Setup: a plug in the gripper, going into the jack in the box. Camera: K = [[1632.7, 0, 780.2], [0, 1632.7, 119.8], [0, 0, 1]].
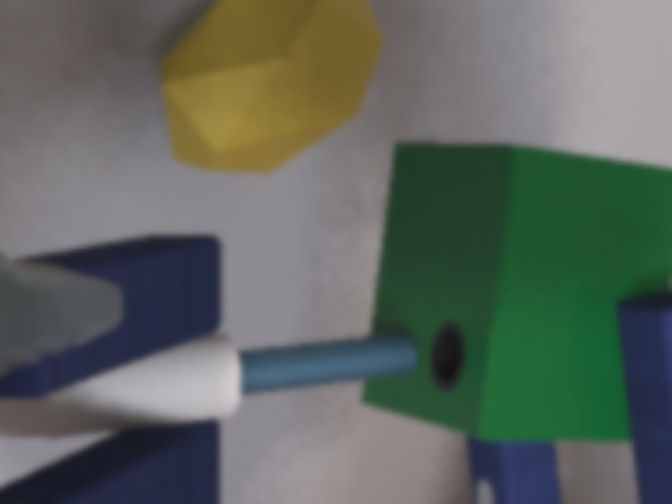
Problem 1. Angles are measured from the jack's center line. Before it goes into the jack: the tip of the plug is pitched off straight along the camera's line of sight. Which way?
Toward the lens
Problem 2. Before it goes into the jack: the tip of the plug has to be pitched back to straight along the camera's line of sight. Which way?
Away from the lens
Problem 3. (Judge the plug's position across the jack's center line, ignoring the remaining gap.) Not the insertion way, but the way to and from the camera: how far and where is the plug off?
3.8 mm too far from the camera
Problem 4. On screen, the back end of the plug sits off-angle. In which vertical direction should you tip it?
Up
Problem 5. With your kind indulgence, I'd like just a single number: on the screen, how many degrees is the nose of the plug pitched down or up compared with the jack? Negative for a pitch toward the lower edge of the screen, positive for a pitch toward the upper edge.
+9°
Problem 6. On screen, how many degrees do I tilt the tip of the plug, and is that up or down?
9°, down
